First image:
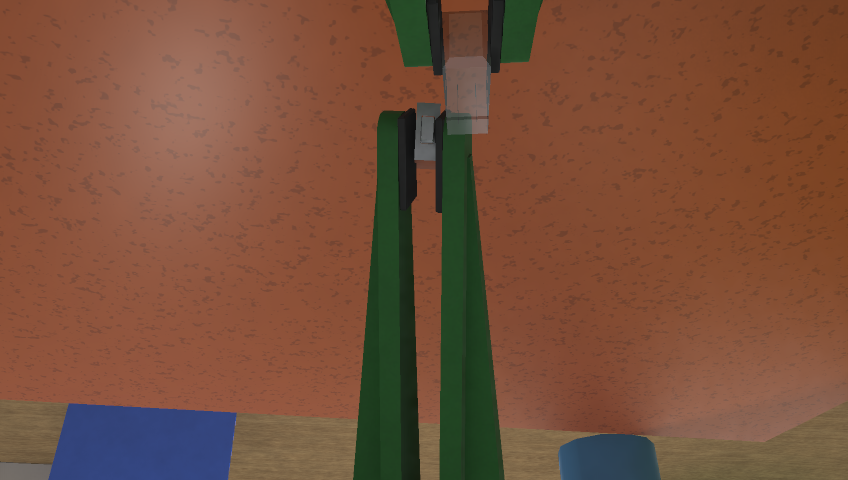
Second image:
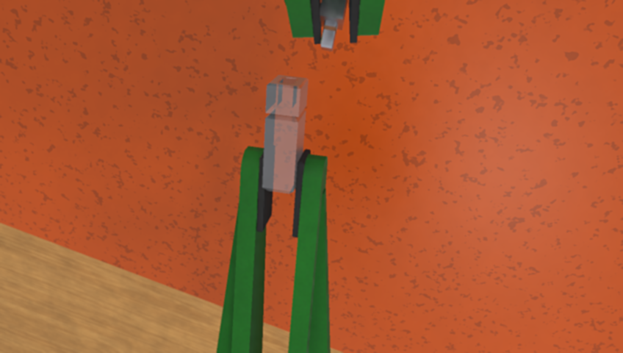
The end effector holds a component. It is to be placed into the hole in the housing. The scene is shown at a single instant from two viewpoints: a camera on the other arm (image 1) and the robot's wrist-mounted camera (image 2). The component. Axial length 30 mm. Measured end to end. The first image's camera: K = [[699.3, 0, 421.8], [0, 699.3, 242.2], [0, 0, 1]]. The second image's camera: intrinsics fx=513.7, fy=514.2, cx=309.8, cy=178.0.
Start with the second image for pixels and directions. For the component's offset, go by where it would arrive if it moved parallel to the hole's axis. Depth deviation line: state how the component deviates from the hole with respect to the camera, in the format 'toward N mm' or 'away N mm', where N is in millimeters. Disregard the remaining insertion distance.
toward 0.9 mm

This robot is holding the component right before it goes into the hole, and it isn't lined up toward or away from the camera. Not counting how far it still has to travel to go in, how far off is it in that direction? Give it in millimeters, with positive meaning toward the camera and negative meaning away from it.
+0.9 mm

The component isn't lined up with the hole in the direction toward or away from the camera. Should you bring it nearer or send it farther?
Farther

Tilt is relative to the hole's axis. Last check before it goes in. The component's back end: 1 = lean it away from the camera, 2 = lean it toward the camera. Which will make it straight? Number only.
2

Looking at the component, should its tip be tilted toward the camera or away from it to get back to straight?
away

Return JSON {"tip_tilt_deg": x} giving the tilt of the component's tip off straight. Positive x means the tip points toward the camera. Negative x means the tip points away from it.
{"tip_tilt_deg": 17}

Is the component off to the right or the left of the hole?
It's off to the right.

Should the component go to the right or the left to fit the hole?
It should go to the left.

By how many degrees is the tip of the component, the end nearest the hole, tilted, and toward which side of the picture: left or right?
6° to the left

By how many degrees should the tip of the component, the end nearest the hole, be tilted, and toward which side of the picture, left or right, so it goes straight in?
6° to the right

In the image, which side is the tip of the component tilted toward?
Left
